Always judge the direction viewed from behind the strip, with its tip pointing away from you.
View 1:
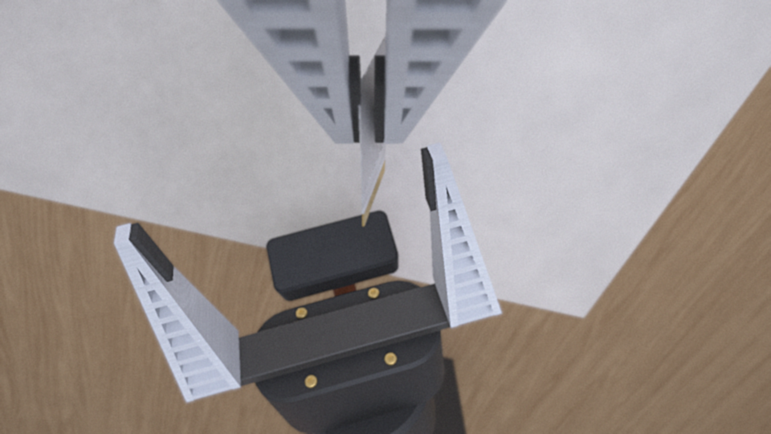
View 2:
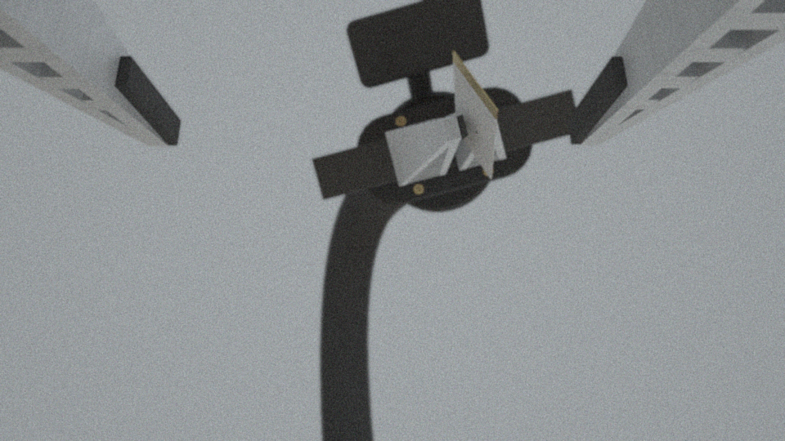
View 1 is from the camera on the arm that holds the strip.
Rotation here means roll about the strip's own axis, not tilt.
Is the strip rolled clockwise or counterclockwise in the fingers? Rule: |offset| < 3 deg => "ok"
clockwise
